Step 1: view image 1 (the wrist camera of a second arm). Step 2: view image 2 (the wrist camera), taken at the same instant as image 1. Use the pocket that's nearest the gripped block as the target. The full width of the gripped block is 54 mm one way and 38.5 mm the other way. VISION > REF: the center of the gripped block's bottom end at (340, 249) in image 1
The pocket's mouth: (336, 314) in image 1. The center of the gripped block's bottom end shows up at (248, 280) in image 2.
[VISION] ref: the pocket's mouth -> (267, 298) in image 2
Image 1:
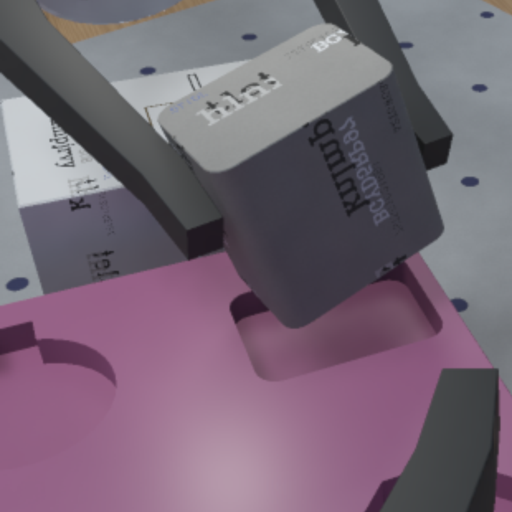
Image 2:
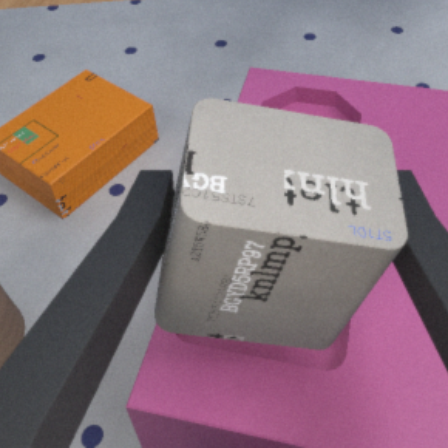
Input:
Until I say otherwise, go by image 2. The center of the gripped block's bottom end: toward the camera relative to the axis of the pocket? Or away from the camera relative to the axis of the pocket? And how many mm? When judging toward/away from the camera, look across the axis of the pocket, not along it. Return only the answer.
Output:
Toward, 4.6 mm
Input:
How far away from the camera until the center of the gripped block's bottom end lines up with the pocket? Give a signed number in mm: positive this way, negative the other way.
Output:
4.6
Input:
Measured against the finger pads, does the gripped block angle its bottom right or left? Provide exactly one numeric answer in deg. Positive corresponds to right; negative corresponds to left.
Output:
-14
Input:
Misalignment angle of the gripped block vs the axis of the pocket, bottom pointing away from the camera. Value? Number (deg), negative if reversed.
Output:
4
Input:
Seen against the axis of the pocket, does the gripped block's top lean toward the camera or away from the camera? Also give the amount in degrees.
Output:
Toward, 4°
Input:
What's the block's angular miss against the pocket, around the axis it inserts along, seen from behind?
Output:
12 degrees counterclockwise
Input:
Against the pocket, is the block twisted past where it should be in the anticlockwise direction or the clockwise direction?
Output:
anticlockwise
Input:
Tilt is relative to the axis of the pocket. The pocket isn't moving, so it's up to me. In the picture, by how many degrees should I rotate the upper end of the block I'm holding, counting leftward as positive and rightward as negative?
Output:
14°
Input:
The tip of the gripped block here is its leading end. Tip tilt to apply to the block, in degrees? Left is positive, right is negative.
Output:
-14°
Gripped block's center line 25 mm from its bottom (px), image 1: (313, 184)
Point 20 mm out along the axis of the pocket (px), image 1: (331, 262)
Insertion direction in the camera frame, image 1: [-0.05, 0.79, 0.61]
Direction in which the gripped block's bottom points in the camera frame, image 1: [0.18, 0.71, 0.68]
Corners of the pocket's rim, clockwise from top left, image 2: (203, 235), (357, 261), (344, 374), (168, 339)
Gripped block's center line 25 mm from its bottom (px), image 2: (266, 237)
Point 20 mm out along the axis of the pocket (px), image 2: (266, 264)
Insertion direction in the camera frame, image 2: [0.02, 0.75, 0.66]
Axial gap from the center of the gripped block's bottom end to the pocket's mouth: 18.9 mm
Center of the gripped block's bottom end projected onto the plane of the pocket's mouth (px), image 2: (250, 312)
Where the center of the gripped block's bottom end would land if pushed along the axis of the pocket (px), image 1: (344, 298)
